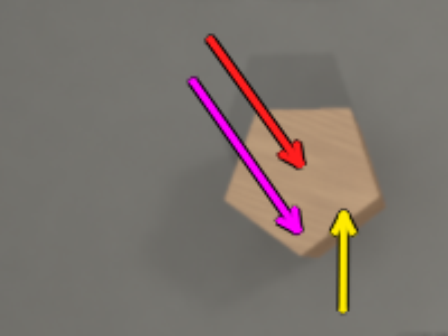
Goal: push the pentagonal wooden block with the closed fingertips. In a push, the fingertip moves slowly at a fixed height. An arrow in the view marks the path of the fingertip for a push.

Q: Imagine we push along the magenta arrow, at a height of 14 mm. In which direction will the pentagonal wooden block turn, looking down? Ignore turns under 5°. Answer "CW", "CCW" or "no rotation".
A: CCW
